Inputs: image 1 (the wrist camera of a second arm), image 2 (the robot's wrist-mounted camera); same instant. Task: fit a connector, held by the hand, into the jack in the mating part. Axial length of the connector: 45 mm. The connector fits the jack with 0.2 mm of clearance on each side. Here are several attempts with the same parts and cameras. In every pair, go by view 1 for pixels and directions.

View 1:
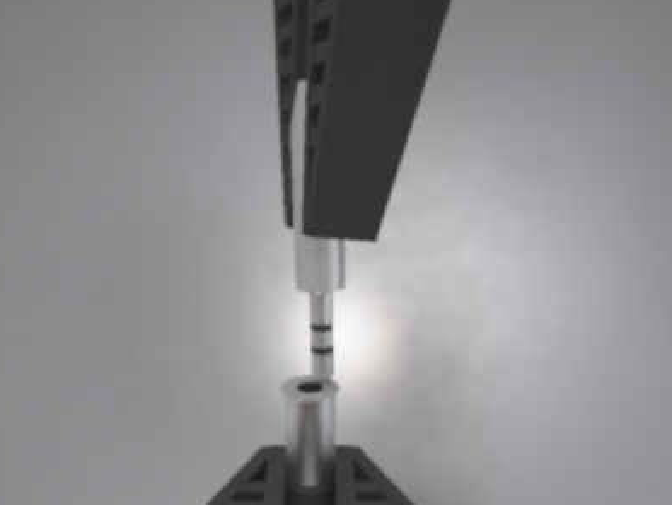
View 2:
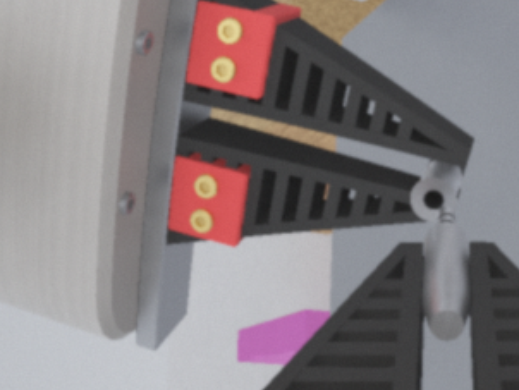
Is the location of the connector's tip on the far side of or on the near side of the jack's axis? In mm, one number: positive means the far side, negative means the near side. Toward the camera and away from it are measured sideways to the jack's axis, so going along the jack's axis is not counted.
3.1

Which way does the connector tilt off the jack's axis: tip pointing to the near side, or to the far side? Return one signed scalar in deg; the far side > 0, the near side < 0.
-7

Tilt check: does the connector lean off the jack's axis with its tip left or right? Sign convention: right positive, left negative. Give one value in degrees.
2

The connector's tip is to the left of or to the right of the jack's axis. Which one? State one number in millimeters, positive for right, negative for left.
1.9
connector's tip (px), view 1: [323, 377]

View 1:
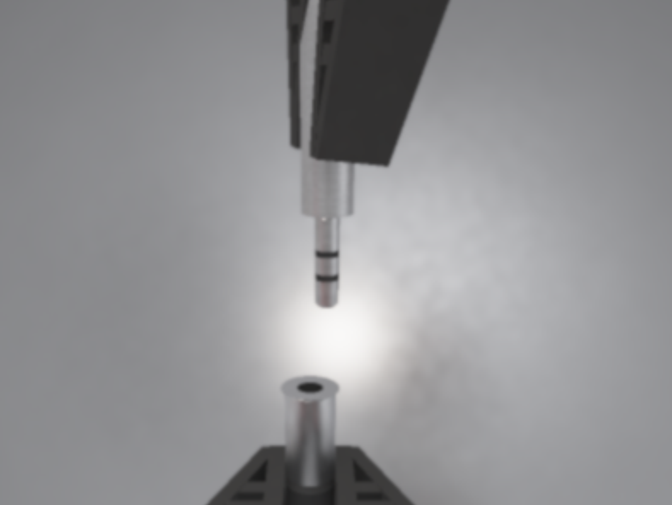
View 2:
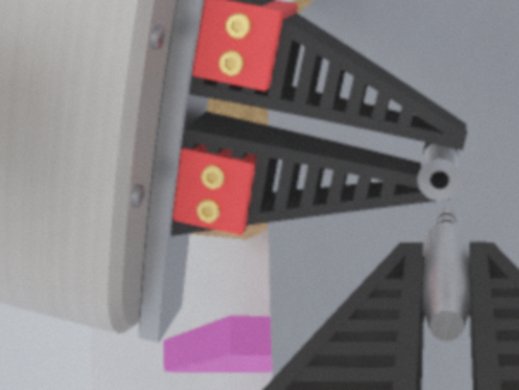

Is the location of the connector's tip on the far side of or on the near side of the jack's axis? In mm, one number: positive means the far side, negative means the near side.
2.0

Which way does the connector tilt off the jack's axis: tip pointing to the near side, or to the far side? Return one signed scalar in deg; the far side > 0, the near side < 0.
0

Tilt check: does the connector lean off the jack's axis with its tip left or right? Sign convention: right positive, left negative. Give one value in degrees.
0

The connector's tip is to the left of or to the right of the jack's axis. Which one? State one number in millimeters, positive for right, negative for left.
2.4
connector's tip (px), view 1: [326, 306]
